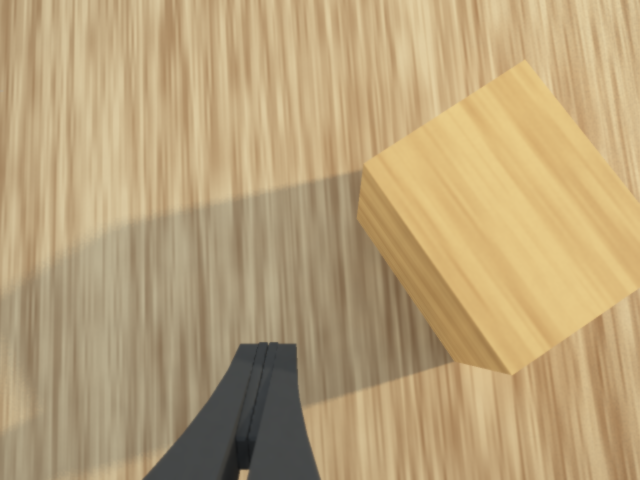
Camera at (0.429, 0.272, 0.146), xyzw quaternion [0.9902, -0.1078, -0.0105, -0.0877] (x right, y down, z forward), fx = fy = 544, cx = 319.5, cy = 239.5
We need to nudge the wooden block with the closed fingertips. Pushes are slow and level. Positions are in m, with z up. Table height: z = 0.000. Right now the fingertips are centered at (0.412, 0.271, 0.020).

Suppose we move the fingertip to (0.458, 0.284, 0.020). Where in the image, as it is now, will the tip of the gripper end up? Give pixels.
(450, 256)

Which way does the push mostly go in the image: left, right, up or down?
right

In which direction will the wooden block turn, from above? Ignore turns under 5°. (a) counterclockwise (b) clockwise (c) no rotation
c

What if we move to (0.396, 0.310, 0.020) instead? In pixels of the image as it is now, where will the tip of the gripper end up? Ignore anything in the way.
(173, 207)

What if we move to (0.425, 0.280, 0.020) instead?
(316, 305)

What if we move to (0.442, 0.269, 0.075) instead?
(447, 334)

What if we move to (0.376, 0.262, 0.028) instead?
(104, 436)
